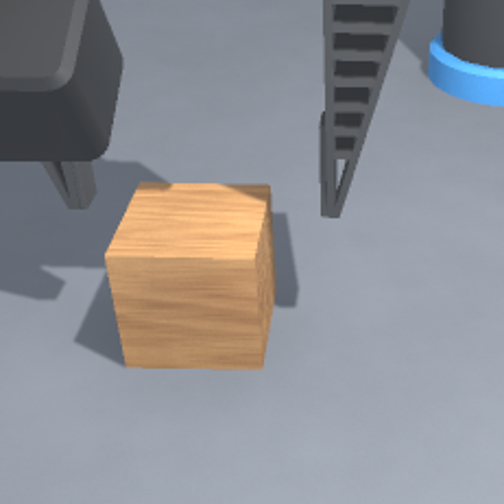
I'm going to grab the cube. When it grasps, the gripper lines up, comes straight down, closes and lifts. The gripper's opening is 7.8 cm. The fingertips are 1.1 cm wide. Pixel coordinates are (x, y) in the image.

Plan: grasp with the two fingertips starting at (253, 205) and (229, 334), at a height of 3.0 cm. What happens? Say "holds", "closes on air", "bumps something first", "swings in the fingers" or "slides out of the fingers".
holds
